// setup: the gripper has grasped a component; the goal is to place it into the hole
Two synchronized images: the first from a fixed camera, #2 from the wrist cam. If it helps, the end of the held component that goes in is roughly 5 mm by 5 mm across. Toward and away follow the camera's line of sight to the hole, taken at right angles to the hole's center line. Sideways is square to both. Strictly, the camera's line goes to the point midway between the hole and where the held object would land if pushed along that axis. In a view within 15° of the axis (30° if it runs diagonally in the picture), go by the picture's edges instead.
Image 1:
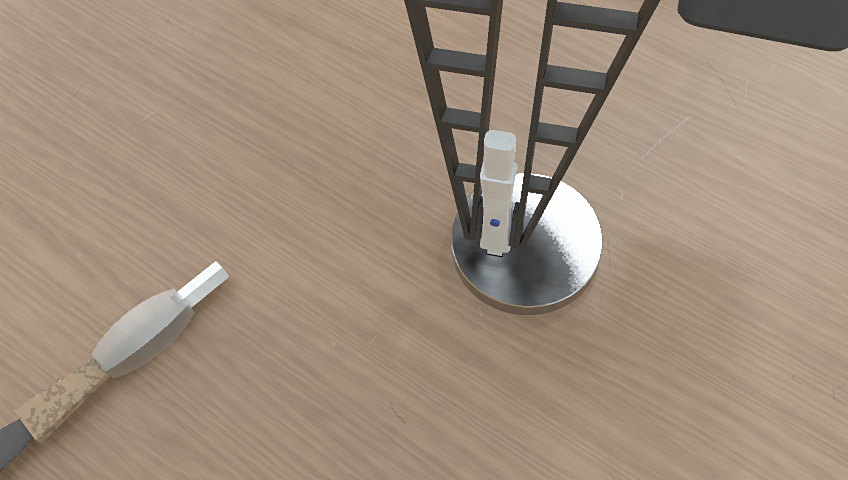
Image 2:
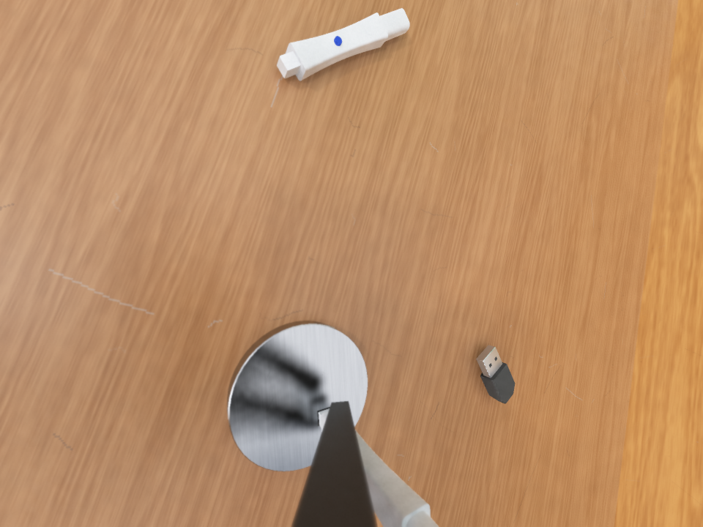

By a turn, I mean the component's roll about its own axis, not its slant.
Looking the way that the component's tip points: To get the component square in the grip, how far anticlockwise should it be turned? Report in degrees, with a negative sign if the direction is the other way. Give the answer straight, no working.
0
